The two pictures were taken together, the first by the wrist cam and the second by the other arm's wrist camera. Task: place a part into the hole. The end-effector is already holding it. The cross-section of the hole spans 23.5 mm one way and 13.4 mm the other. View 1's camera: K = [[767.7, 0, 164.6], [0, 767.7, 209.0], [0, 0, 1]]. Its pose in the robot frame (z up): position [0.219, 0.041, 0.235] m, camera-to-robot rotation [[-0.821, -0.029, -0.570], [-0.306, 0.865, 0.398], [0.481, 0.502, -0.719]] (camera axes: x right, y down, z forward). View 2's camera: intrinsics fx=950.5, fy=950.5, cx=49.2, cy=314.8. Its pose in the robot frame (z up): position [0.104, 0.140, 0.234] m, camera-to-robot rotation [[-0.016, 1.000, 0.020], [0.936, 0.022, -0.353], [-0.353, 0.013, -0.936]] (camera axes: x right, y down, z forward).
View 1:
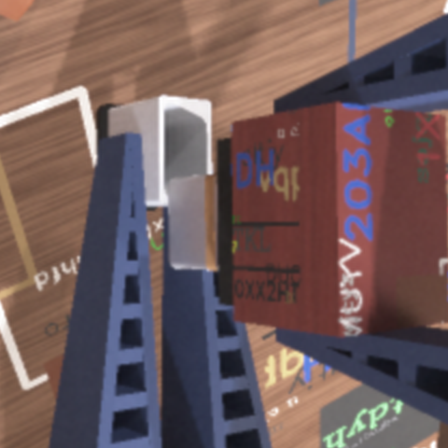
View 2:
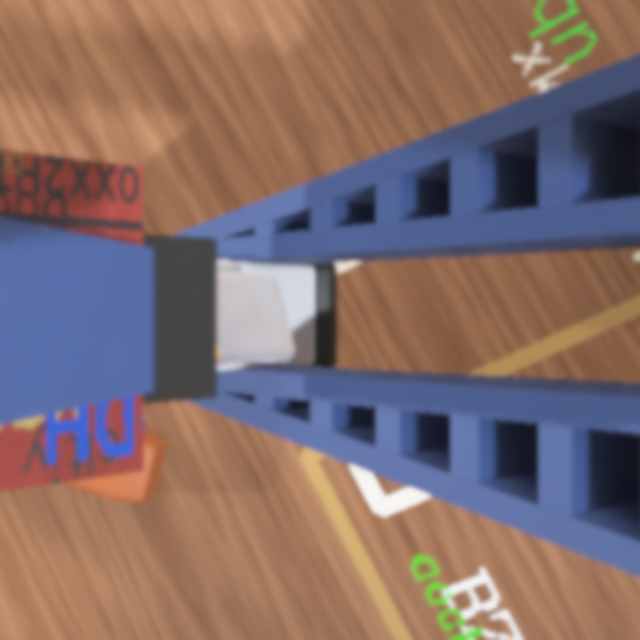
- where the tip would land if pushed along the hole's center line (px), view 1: [185, 222]
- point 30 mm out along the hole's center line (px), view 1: [268, 139]

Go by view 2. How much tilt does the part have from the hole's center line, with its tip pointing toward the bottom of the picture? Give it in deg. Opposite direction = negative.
0
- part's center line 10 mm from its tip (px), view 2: [183, 317]
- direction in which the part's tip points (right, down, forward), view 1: [-0.57, 0.02, 0.82]
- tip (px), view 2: [234, 316]
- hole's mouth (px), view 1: [186, 150]
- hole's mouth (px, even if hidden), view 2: [146, 315]
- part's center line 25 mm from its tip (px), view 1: [254, 221]
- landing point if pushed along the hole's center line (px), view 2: [236, 316]
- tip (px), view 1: [186, 222]

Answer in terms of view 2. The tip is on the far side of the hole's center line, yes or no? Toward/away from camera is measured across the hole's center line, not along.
no
